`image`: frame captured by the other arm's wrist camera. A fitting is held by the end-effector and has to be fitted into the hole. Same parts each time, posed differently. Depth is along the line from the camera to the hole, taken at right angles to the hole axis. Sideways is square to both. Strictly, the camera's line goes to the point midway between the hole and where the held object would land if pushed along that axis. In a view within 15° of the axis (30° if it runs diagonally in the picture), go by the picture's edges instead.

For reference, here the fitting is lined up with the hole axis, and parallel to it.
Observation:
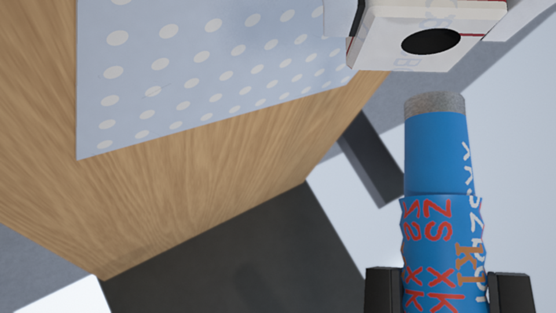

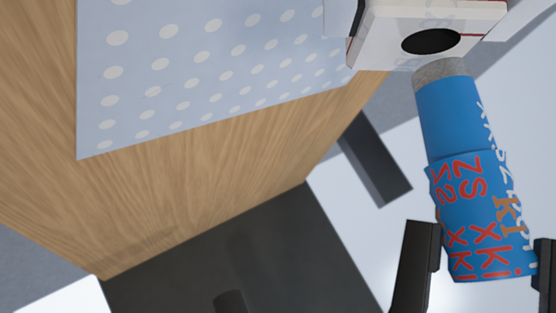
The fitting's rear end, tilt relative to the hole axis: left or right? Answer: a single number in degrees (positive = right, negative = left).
10
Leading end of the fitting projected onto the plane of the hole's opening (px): [437, 45]

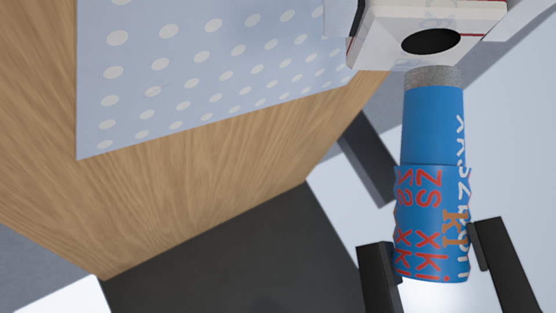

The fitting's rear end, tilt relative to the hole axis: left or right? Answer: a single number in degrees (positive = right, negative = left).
-4
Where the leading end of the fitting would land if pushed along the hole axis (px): [431, 46]

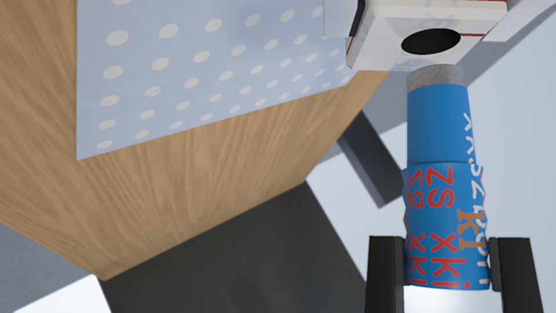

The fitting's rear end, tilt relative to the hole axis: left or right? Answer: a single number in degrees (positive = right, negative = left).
0
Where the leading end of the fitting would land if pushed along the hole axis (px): [433, 44]

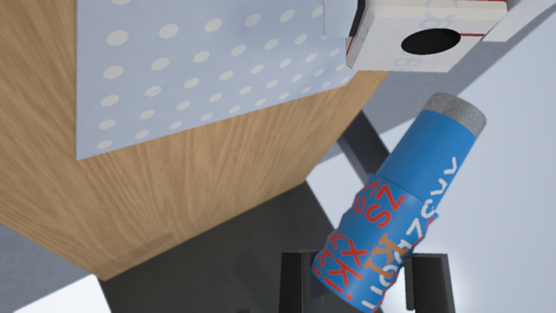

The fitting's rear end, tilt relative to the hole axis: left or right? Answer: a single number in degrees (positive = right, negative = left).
-33
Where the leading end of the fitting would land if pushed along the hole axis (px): [453, 36]

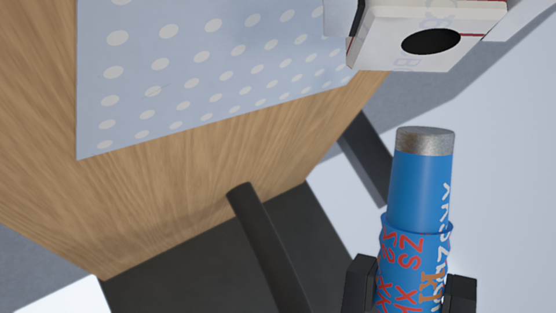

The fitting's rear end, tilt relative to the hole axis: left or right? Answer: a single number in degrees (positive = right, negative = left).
-8
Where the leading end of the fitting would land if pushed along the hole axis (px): [421, 48]

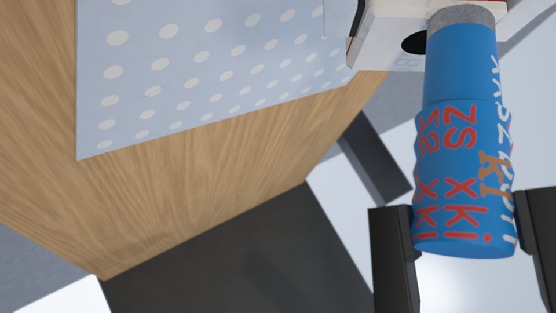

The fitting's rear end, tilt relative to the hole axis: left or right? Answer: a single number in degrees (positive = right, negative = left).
-3
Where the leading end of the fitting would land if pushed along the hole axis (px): [459, 19]

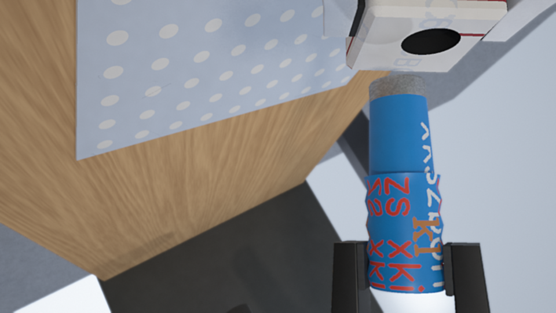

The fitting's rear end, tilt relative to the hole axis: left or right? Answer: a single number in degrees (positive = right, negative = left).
1
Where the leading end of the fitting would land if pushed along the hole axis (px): [395, 48]
